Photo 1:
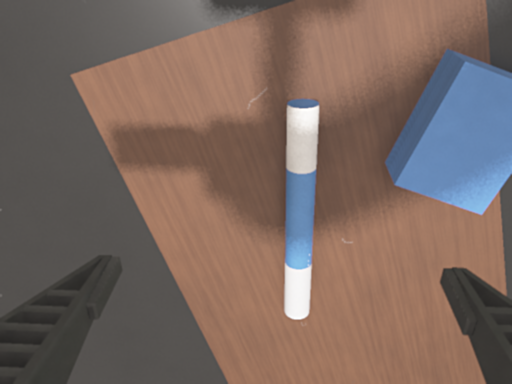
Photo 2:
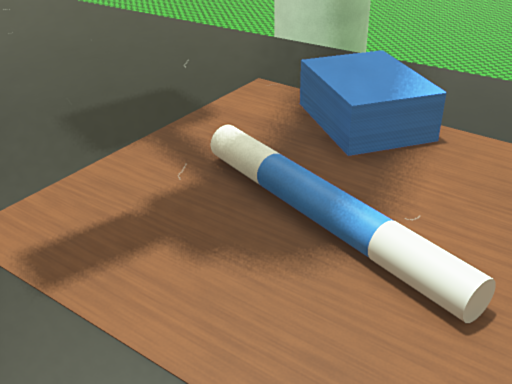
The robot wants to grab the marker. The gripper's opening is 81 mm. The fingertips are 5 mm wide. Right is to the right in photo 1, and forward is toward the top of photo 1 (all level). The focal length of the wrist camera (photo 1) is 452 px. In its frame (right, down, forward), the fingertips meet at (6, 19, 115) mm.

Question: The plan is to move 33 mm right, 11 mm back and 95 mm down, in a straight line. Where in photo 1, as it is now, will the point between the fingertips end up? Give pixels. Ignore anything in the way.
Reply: (355, 154)

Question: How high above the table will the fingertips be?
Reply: 43 mm

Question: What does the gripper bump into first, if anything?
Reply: Nothing

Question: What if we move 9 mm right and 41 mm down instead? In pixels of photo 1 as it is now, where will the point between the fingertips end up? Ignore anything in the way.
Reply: (308, 190)

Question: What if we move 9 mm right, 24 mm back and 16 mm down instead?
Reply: (305, 297)

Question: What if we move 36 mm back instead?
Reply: (275, 363)

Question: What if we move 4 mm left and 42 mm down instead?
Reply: (269, 188)
